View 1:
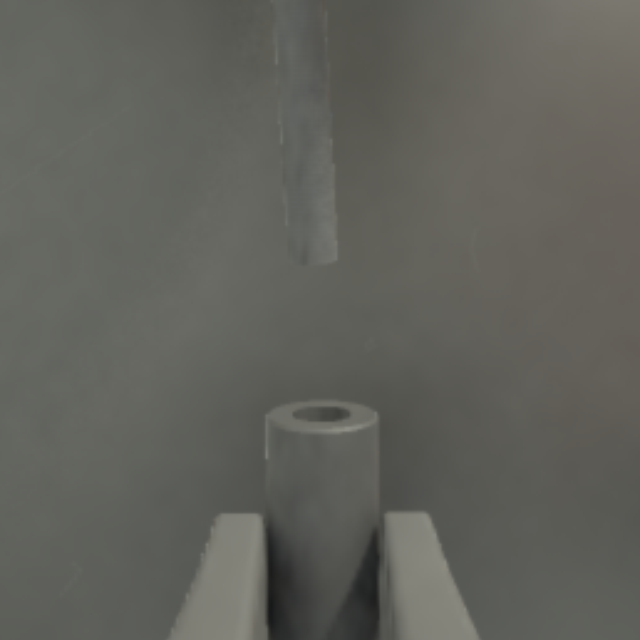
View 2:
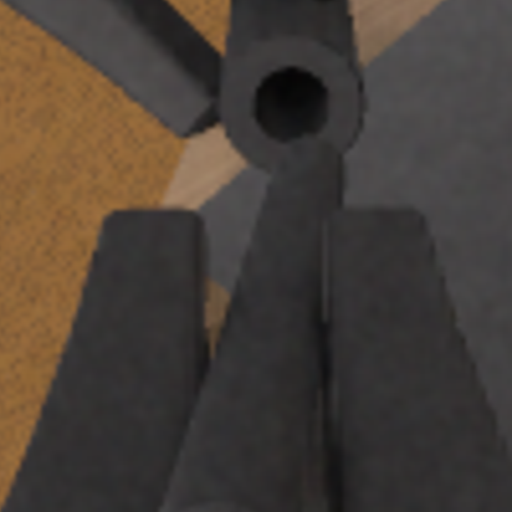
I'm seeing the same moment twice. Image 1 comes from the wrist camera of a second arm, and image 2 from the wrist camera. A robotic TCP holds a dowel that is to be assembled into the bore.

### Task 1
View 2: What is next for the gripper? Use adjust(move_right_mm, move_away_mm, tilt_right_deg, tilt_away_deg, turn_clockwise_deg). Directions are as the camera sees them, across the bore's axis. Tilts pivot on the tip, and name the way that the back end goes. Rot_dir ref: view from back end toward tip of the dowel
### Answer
adjust(-1.4, 0.1, 4, 7, 0)
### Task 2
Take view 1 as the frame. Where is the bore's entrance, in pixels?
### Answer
(322, 413)
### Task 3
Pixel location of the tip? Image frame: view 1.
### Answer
(312, 259)
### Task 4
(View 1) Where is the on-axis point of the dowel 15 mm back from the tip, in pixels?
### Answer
(306, 136)
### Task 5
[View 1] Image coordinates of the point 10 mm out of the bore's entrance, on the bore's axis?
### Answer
(321, 333)
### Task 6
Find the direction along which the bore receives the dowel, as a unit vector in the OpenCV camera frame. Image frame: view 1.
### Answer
[0.01, 1.00, 0.08]
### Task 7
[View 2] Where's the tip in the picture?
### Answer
(310, 173)
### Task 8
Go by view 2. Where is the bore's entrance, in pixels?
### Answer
(291, 105)
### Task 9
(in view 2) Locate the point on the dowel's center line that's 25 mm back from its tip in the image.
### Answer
(291, 252)
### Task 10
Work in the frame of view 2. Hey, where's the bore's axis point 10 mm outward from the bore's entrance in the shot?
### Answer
(292, 139)
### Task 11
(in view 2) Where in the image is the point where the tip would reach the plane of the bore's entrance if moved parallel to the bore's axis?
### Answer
(306, 104)
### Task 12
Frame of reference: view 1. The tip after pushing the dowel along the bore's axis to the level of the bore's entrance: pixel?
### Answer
(313, 411)
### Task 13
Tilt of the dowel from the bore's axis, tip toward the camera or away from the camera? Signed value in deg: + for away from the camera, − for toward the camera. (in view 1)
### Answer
7
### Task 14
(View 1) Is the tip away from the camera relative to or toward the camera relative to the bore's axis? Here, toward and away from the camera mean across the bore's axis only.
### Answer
away
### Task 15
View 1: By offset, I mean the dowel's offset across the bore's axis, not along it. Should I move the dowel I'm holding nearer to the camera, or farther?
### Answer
I should move it nearer.
